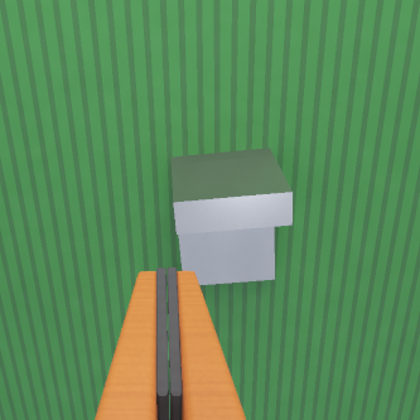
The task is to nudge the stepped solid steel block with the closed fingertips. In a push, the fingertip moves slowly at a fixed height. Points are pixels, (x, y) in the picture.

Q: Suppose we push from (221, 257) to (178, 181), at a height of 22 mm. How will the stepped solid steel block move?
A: It slides, and turns clockwise by about 15° (seen from above).
